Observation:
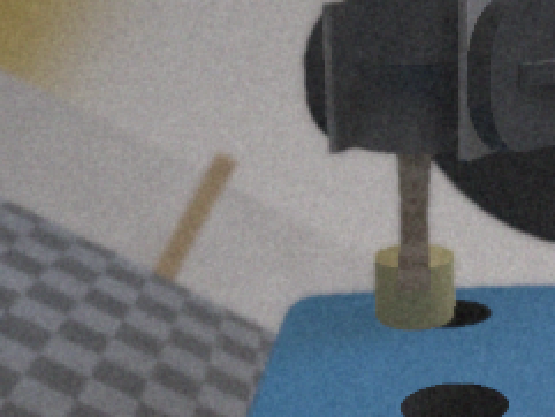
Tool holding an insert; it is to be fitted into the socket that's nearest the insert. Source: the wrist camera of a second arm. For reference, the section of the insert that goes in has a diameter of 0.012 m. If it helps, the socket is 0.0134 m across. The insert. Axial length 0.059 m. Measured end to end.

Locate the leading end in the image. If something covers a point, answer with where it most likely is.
(414, 315)

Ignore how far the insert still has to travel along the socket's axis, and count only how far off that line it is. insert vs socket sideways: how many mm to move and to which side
5.1 mm, right

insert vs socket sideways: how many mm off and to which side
5.1 mm, left

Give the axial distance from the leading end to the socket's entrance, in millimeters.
0.4 mm

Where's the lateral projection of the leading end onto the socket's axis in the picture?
(448, 310)

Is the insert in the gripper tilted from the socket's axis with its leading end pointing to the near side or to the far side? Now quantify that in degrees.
Far side, 3 degrees

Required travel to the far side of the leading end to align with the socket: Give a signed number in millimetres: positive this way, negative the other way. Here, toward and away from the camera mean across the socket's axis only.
1.7

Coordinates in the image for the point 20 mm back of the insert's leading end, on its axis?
(414, 189)

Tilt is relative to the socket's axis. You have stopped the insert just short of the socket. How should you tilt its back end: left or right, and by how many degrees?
Left, 2°

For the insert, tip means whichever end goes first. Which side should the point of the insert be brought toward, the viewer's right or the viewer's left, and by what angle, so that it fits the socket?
The viewer's right, 2°

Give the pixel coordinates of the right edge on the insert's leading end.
(452, 315)

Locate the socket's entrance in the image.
(448, 313)

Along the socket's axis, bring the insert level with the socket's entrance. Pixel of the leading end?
(414, 318)

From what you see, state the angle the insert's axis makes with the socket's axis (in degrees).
3 degrees
